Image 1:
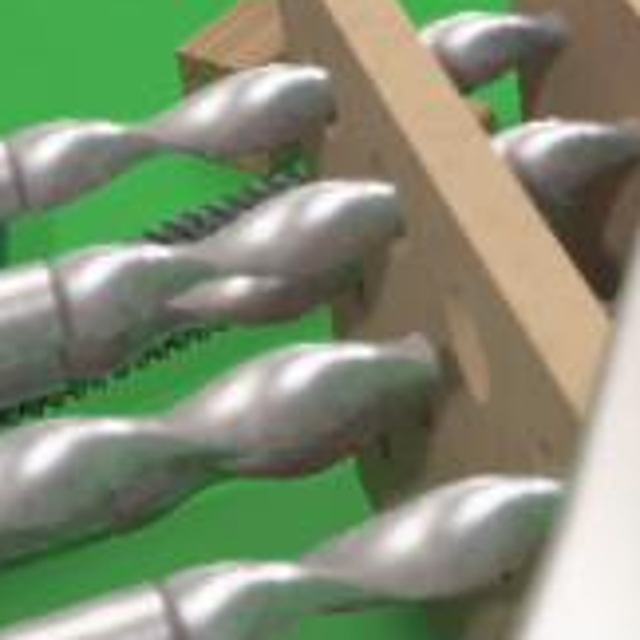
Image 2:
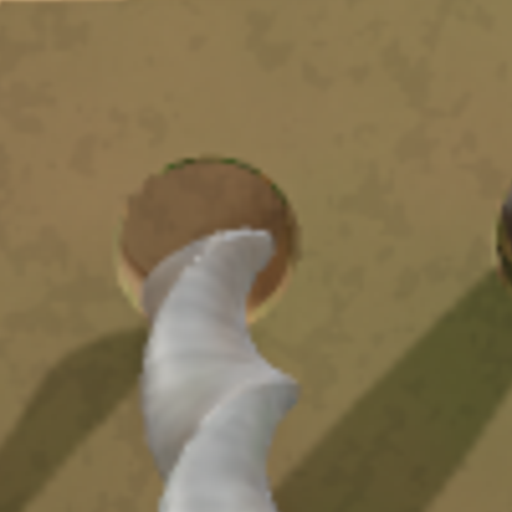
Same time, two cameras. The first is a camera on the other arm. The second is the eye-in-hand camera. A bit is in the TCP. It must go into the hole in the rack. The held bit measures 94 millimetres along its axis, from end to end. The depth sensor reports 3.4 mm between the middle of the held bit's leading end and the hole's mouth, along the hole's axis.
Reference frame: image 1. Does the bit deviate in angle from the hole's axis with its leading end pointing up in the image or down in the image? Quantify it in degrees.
0°
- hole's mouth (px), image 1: (467, 343)
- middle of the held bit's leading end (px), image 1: (426, 355)
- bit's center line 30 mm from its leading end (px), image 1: (48, 471)
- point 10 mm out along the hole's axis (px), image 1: (346, 380)
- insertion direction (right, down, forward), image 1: [0.92, -0.27, 0.28]
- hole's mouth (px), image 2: (206, 247)
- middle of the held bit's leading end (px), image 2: (206, 271)
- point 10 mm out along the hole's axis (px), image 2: (214, 318)
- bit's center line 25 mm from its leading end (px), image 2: (228, 466)
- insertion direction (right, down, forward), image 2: [0.03, -0.55, 0.83]
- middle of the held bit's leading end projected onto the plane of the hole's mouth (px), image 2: (204, 248)
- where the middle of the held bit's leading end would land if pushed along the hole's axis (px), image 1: (466, 342)

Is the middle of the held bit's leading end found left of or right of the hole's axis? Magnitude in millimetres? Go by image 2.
left, 0.1 mm

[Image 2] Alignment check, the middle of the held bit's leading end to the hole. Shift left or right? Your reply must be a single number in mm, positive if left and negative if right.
-0.1
